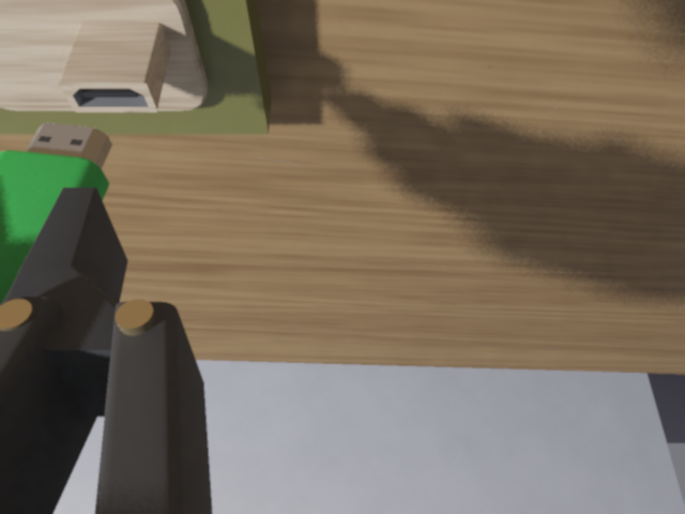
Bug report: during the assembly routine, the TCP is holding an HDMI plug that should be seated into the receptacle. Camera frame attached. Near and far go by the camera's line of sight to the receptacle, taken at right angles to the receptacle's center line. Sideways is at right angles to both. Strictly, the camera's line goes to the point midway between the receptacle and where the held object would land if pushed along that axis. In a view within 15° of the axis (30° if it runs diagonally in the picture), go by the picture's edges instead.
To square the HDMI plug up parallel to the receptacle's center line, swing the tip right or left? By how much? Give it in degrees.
Left, 7°
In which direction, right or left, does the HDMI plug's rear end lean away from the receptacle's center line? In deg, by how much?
Left, 7°
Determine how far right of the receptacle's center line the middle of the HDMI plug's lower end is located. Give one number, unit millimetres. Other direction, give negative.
-4
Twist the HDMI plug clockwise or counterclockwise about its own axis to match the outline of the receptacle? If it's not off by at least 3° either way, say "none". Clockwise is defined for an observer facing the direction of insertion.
none
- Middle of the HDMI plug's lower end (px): [74, 132]
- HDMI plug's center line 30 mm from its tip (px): [7, 265]
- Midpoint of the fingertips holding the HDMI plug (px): [22, 227]
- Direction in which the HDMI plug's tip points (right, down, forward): [0.13, -0.86, 0.50]
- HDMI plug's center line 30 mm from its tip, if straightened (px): [30, 267]
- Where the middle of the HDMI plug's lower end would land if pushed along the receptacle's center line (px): [87, 92]
